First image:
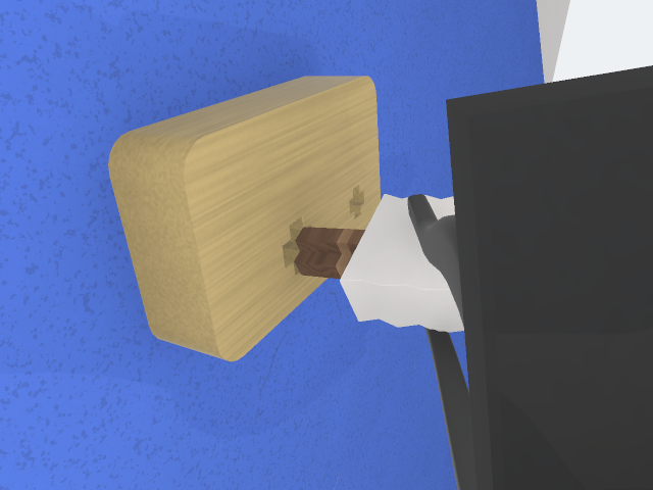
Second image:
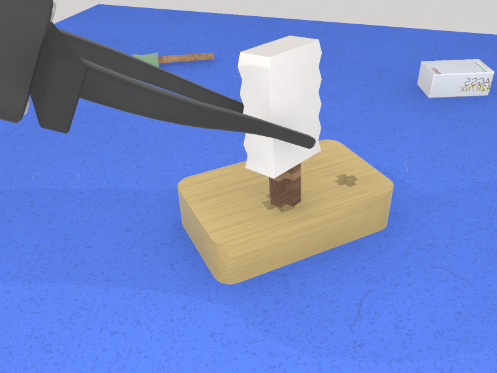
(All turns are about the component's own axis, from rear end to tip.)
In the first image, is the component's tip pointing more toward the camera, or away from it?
away
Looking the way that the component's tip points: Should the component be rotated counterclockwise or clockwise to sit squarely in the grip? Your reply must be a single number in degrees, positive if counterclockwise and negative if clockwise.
-21
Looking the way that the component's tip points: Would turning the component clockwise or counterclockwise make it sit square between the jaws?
clockwise
